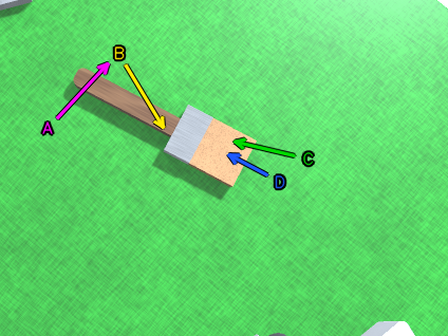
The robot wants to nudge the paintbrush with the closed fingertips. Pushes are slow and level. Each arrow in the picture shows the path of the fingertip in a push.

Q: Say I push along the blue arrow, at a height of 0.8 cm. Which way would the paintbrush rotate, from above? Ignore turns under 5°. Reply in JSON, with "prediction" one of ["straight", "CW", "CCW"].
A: {"prediction": "straight"}
